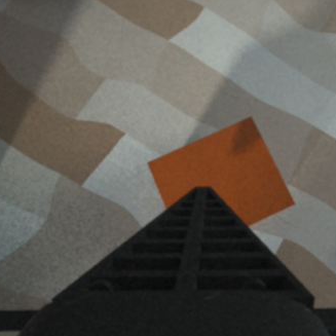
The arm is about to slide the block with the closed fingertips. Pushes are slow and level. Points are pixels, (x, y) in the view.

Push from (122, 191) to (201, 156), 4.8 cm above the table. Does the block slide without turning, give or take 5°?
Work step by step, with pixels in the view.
In the view, it goes mostly right.
The center of mass is at (220, 186).
The push's line passes above the center of mass.
Pushing right, above the center of mass, turns it clockwise.
Answer: No
